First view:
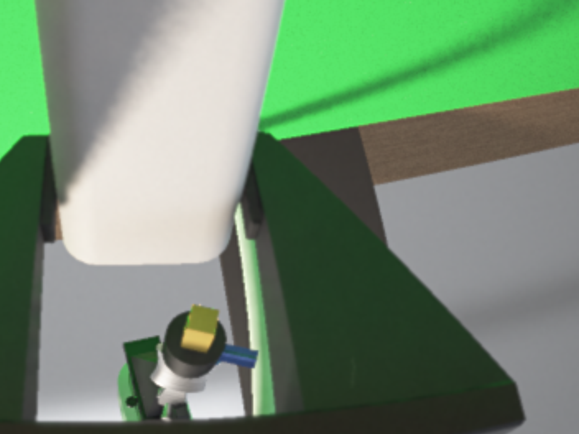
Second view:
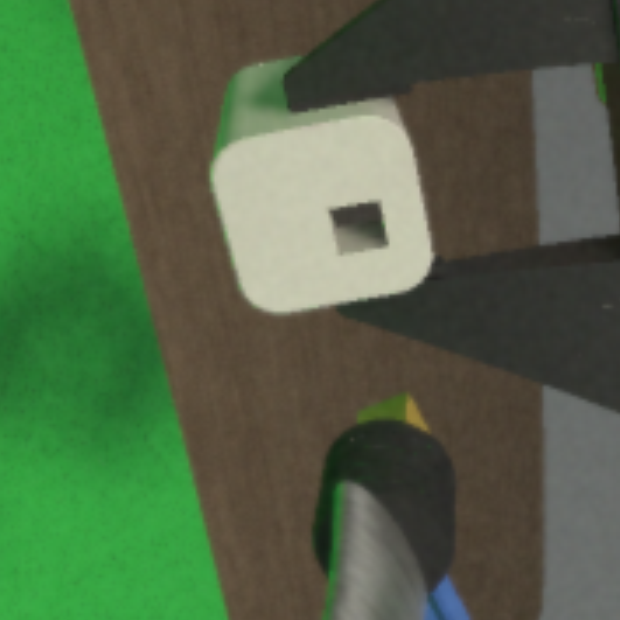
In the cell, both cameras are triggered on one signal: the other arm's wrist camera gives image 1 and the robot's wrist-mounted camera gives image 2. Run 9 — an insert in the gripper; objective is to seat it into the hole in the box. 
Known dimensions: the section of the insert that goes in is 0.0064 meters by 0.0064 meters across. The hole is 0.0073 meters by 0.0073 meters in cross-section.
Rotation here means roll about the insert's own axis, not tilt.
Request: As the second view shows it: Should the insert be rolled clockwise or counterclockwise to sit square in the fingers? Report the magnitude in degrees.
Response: Clockwise, 28 deg
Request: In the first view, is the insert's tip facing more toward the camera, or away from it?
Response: Toward
